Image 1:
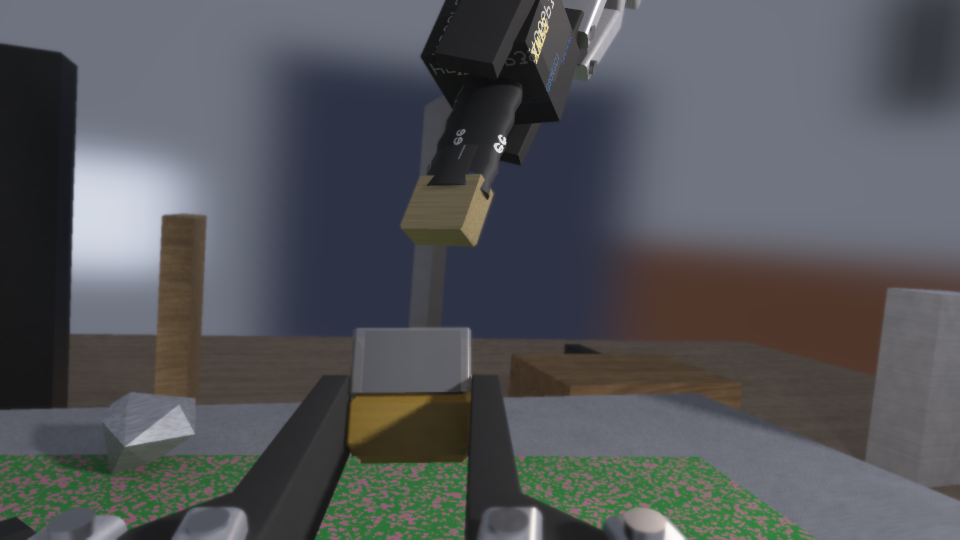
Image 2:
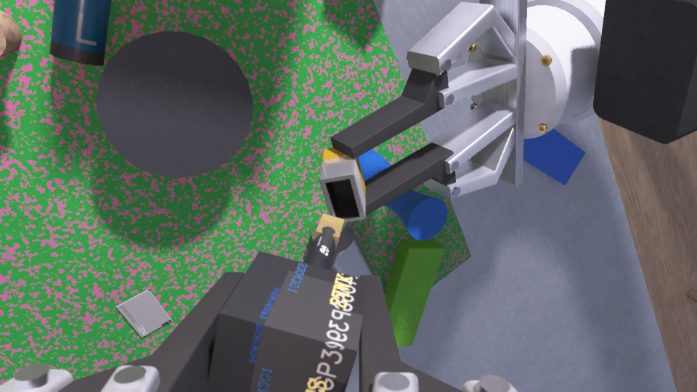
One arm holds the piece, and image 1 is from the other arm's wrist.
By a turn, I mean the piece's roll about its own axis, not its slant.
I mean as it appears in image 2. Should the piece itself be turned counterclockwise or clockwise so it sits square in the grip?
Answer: counterclockwise

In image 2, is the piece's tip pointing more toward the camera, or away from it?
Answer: away

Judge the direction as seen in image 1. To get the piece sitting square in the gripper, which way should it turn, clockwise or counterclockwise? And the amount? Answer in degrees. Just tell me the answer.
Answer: clockwise, 13°
